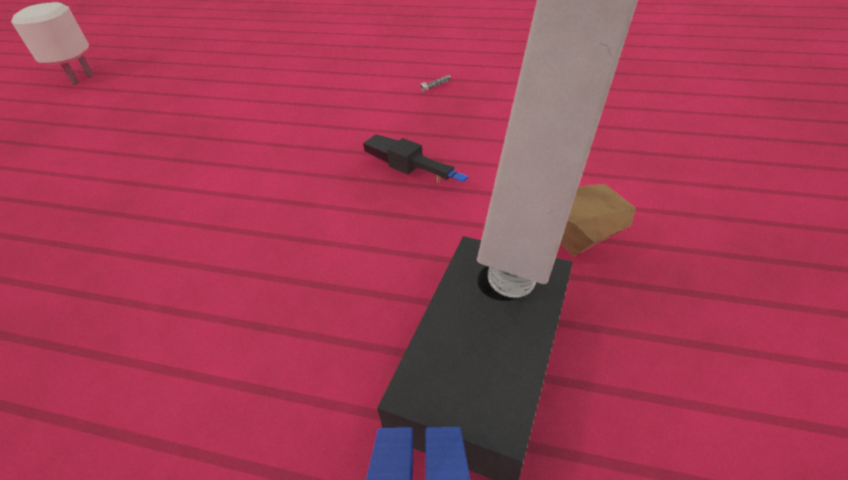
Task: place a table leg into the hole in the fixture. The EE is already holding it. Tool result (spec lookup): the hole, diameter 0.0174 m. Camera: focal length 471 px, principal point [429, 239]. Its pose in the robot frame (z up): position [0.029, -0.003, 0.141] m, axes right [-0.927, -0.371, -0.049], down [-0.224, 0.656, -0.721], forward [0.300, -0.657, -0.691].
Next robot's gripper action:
Swing the table leg's rear end 6° left and 2° away from the camera, pivoting on its tip. Shift the table leg 2.7 mm left and 2.1 mm away from the camera. Then push it straight in.
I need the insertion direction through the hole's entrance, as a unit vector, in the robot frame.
[0.00, 0.00, -1.00]
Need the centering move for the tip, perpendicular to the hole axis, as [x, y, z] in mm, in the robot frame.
[3.0, -1.6, 0.0]
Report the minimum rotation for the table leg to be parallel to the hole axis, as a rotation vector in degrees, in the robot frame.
[1, 6, 0]
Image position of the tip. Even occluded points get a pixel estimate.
[511, 279]
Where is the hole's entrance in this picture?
[502, 281]
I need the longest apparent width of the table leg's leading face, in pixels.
45 px
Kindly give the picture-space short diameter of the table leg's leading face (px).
34 px
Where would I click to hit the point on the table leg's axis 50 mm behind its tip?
[545, 156]
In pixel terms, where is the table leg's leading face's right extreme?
[533, 282]
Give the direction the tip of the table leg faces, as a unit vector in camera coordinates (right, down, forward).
[-0.04, 0.68, 0.73]
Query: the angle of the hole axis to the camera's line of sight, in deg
41°
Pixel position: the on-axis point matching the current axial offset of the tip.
[503, 273]
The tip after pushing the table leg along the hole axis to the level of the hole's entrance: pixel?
[510, 286]
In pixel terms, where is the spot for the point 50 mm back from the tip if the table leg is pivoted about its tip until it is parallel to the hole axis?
[525, 149]
